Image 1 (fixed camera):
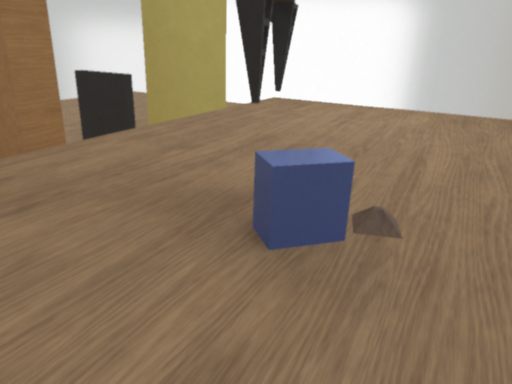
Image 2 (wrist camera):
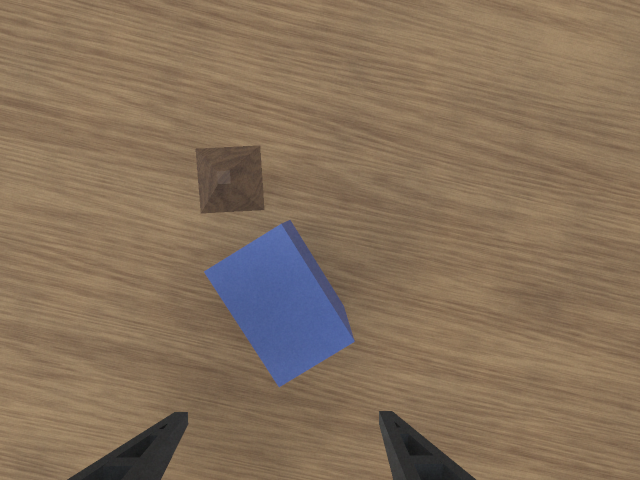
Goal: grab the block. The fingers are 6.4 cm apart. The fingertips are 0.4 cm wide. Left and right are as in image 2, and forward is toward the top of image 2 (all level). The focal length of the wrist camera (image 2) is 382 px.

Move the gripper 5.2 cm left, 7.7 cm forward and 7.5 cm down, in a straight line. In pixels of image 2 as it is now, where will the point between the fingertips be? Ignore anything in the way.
(192, 195)

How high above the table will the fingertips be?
2.8 cm

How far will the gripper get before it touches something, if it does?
About 6.6 cm

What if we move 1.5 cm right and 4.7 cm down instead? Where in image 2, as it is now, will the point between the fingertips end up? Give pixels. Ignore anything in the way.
(325, 361)

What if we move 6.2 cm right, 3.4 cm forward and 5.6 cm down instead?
(422, 285)
